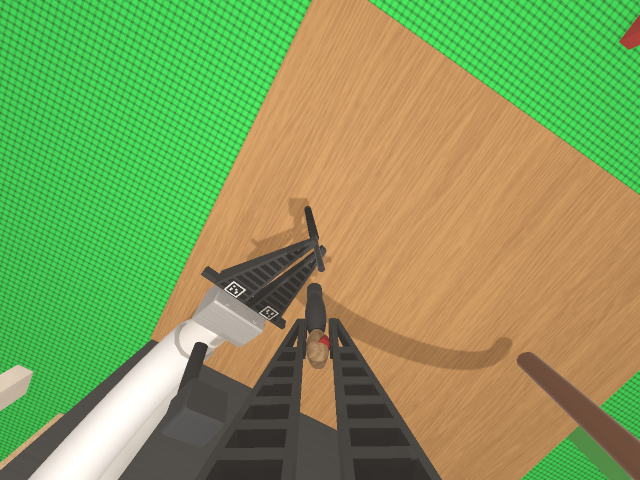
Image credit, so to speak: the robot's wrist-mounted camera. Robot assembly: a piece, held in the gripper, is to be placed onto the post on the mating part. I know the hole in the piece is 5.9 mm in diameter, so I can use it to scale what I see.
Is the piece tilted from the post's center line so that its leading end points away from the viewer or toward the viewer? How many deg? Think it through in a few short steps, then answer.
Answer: Leading end at [314, 288]
50 mm back along its center line: [317, 343]
If it were straight, that would be at [323, 346]
The difference has a component of 3.4 px toward the viewer
At about 1.31 px/mm, that's 3.4 / 1.31 = 2.6 mm
Its tail end leans asin(2.6 / 50) = 3° that way, so its leading end points away from the viewer
So: 3° away

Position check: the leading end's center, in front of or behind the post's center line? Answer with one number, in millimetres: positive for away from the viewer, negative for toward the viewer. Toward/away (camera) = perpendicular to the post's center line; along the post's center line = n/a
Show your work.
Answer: Leading end at [314, 288], post at [321, 269]
Gap along the axis ≈ 12.2 mm
Pushed straight on, it lands at [312, 279]
Its miss has a component of 8.3 px away from the viewer
Scale that way ≈ 1.07 px/mm
Offset = 8.3 / 1.07 = 7.8 mm
So: 7.8

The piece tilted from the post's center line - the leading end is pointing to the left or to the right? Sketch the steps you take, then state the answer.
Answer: Leading end at [314, 288]
50 mm back along its center line: [317, 343]
If it were straight, that would be at [323, 346]
The difference has a component of 5.3 px to the left
At about 1.87 px/mm, that's 5.3 / 1.87 = 2.8 mm
Its tail end leans asin(2.8 / 50) = 3° that way, so its leading end points to the right
So: right

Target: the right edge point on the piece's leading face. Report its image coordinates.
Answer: [321, 287]

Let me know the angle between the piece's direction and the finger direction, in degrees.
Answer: 3
